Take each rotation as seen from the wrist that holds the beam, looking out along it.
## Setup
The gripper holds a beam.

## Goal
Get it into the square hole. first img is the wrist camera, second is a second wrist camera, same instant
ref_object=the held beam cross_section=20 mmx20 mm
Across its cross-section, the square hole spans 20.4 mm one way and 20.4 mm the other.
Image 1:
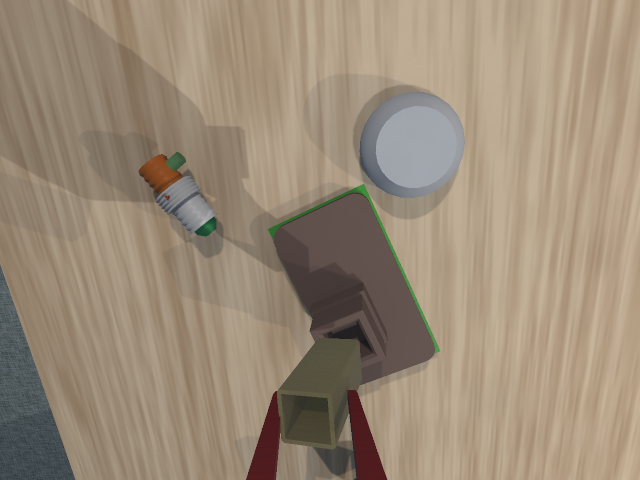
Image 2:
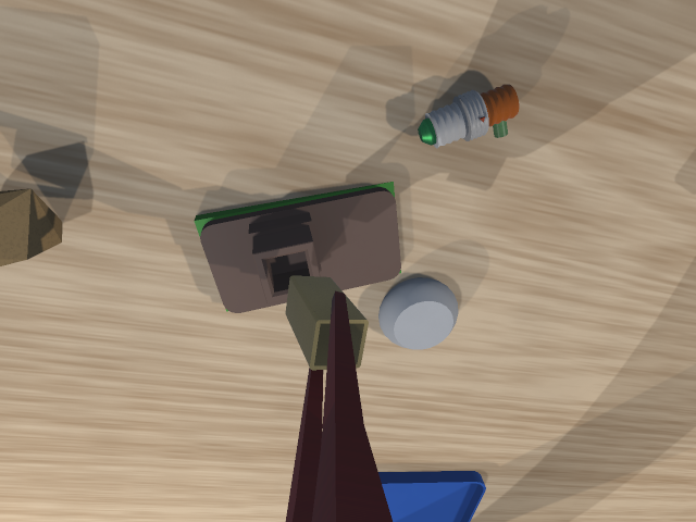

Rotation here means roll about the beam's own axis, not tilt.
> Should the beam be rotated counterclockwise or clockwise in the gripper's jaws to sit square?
Clockwise
